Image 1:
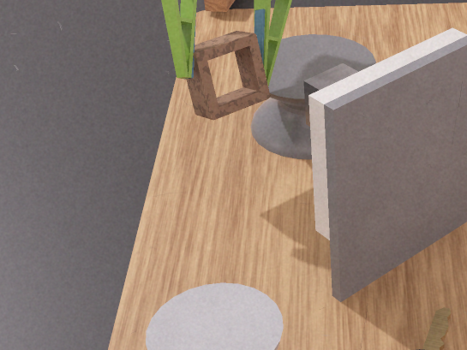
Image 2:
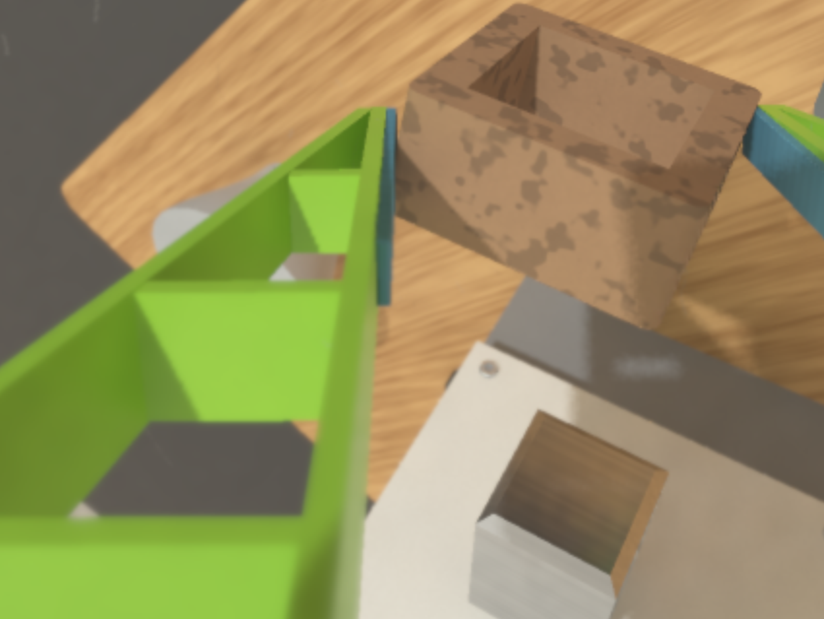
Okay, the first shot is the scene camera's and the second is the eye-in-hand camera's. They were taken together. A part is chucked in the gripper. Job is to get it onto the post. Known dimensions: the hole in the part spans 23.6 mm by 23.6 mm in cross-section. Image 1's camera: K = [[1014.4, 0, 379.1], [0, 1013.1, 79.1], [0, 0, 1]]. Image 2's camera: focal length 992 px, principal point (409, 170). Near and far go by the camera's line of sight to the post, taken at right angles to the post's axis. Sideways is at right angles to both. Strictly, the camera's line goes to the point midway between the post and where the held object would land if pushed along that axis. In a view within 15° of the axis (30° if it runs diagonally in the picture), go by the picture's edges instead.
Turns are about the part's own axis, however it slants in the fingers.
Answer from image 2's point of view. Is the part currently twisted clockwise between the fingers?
yes
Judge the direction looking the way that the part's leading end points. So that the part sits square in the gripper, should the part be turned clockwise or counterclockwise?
counterclockwise
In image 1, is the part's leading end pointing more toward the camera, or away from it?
toward
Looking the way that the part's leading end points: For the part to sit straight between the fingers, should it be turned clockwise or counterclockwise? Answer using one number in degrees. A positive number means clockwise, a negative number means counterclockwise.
-27
